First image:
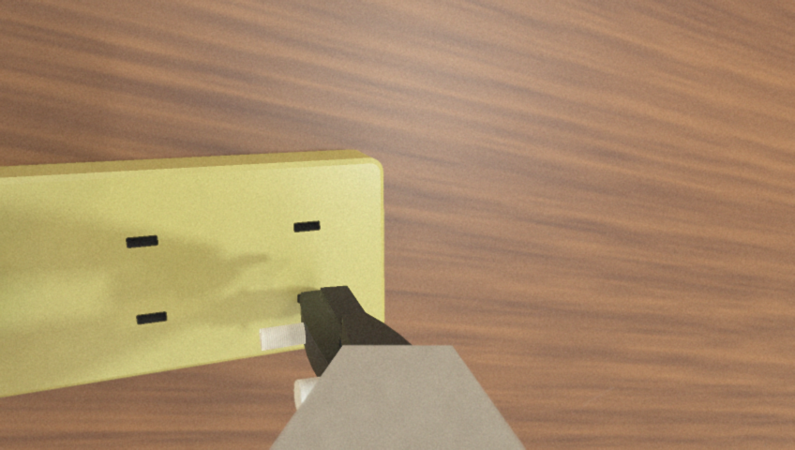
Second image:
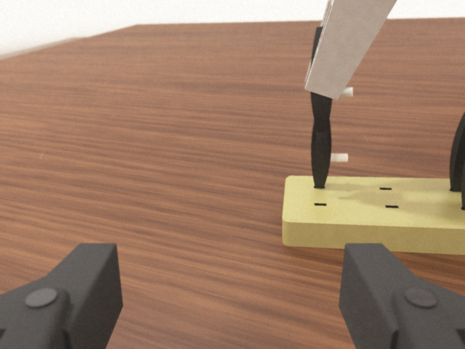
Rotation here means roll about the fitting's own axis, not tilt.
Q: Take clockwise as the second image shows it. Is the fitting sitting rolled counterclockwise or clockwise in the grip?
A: Clockwise
